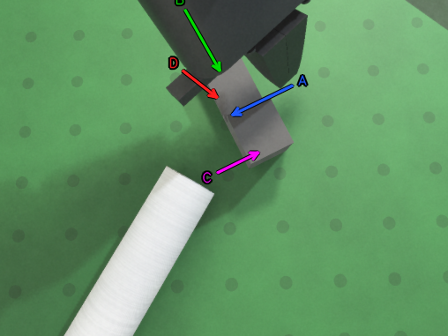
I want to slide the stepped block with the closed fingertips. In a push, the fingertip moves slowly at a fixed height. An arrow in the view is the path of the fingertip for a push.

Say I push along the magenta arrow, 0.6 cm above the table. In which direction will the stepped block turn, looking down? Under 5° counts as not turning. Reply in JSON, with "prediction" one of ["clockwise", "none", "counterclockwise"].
{"prediction": "counterclockwise"}
